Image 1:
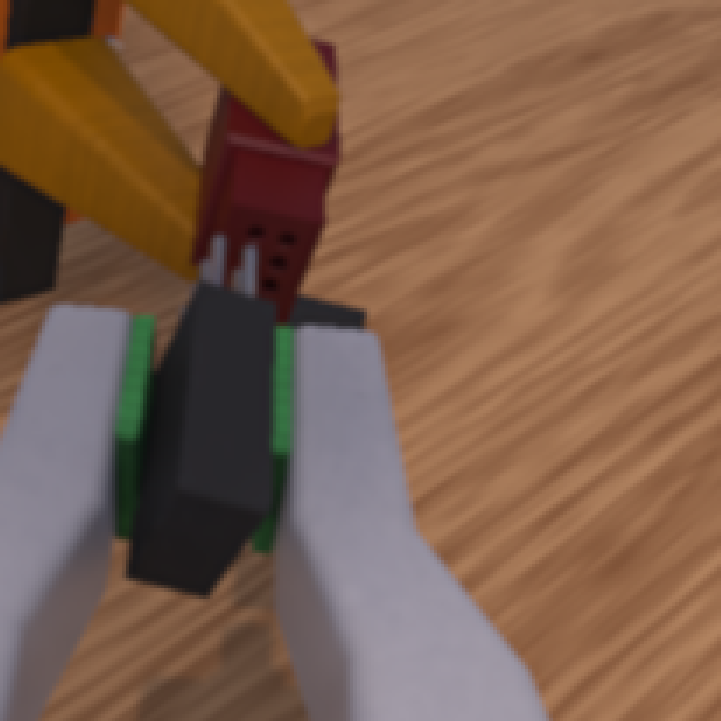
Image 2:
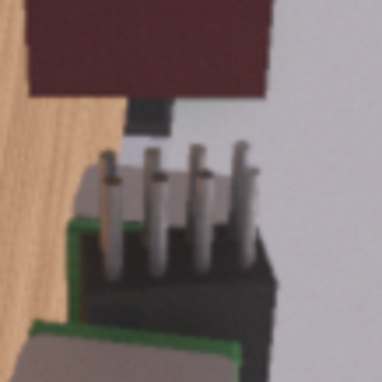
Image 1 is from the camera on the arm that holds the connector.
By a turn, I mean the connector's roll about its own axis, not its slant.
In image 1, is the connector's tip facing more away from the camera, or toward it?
Away
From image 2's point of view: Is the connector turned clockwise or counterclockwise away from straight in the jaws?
Counterclockwise
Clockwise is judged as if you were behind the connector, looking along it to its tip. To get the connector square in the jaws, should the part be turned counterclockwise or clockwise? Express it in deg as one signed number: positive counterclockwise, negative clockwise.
17
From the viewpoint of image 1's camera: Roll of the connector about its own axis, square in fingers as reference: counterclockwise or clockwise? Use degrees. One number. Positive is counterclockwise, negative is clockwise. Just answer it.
-17
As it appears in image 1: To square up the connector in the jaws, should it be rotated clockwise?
No
